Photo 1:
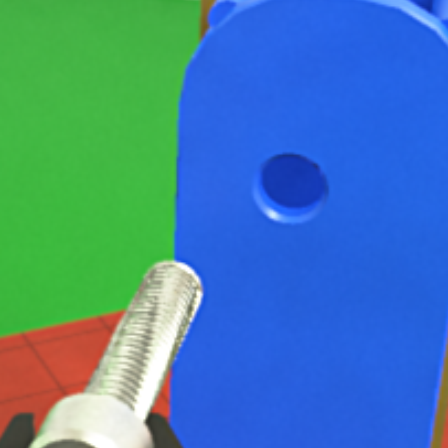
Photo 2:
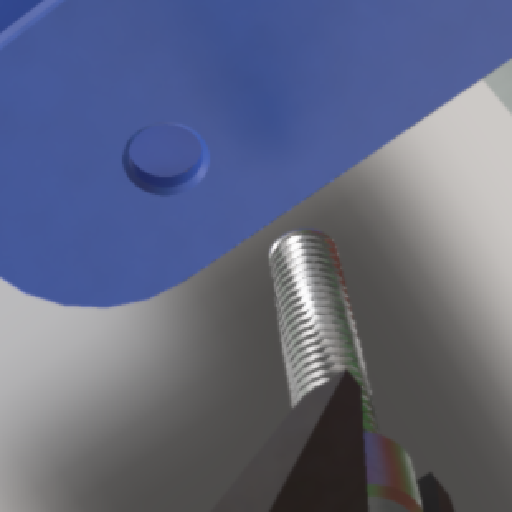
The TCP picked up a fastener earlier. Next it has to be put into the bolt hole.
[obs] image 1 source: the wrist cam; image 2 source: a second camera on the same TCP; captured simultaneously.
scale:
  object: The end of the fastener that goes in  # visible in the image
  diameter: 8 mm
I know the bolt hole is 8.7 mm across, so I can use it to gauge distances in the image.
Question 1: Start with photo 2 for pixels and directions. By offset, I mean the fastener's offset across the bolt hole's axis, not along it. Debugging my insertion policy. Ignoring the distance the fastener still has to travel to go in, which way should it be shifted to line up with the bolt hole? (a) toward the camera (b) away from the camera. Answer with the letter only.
a

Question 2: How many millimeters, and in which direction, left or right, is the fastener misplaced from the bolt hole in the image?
14 mm, right

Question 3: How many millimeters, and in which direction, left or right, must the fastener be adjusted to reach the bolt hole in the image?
14 mm, left

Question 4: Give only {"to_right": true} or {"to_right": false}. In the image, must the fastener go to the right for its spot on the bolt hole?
{"to_right": false}
